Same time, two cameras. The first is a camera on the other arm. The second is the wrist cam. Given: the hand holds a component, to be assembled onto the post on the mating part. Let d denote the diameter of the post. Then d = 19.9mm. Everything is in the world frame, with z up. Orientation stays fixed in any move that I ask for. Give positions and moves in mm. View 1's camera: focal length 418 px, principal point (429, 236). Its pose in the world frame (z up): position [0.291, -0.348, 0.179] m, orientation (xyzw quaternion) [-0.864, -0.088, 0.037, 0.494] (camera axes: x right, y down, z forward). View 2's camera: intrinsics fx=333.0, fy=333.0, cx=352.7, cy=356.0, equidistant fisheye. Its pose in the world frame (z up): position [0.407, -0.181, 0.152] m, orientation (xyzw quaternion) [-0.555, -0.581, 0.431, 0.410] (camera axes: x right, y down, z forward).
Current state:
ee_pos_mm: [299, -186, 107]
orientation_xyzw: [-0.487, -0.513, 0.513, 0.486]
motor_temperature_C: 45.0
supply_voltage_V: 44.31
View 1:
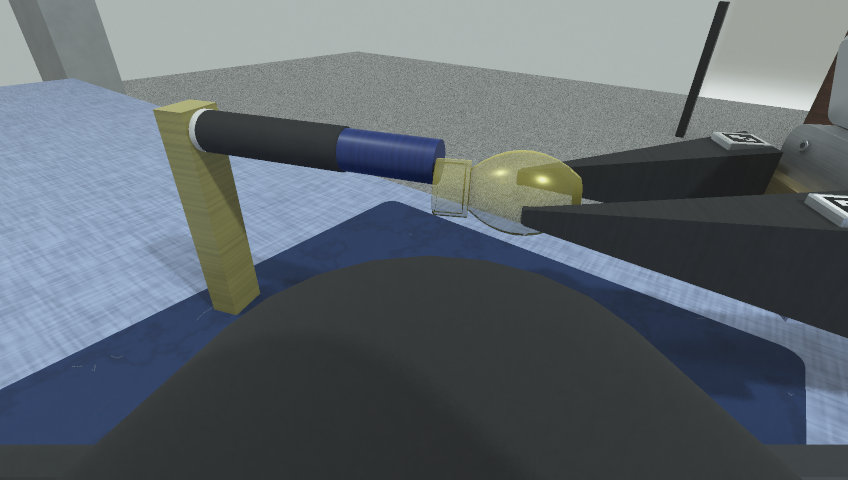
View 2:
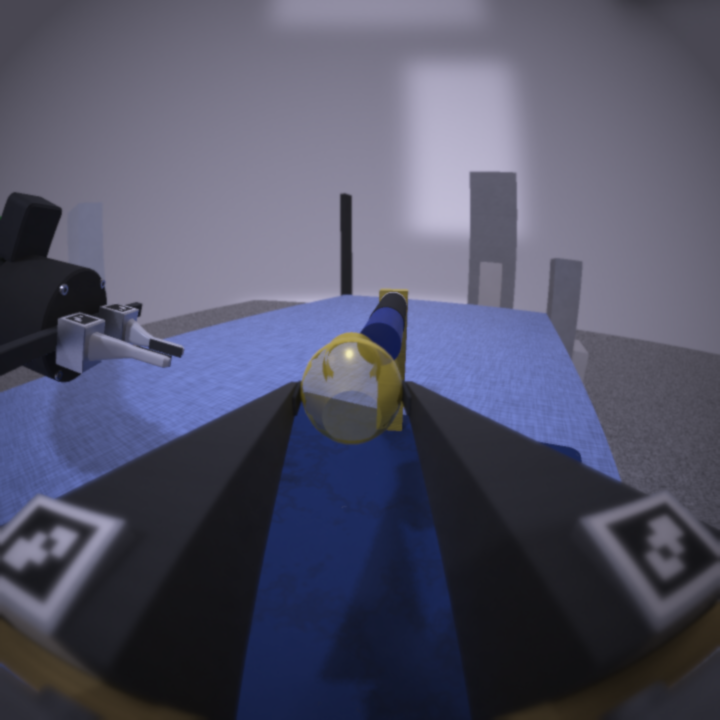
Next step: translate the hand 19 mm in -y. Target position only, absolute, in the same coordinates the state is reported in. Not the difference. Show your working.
Now at [299, -186, 107]
Move by [0, -19, 0]
x: 299 + 0 = 299
y: -186 - 19 = -205
z: 107 + 0 = 107
Final answer: [299, -205, 107]
